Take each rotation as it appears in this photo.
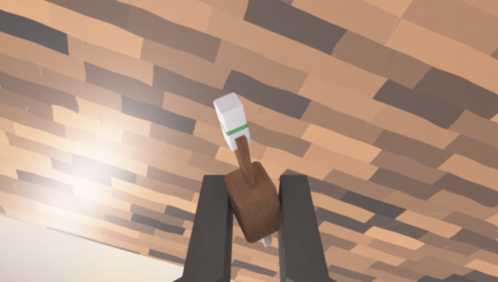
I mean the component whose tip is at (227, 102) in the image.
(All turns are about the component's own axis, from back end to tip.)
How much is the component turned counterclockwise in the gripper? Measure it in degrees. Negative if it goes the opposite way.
+25.0

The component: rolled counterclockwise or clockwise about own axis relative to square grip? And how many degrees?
counterclockwise, 25.0 deg
